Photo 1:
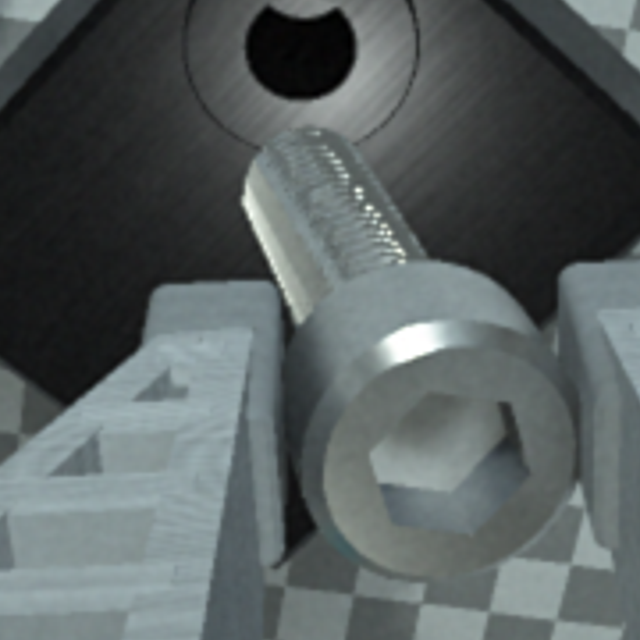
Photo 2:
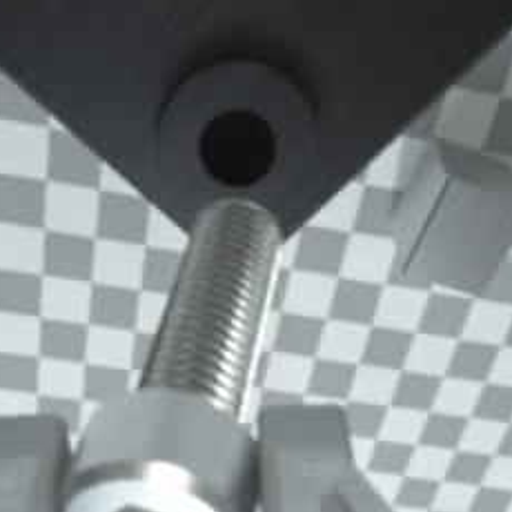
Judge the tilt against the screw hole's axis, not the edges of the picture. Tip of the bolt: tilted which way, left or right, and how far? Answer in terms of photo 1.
10° to the left
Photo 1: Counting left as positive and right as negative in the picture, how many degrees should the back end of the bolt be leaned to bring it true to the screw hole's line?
10°
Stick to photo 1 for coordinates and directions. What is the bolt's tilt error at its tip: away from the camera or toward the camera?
The tip is off by 5° away from the camera.
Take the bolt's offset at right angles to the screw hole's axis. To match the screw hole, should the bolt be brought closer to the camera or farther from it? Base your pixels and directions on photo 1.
Closer
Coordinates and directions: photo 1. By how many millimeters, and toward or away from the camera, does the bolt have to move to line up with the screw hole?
1.6 mm toward the camera.
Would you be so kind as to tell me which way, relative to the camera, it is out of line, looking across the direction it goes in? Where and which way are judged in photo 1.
Away from the camera
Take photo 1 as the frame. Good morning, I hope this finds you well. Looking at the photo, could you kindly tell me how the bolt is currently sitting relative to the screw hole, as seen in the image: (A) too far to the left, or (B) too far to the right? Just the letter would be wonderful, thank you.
B
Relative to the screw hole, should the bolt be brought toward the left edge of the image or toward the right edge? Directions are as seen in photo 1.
It should be brought toward the left edge.
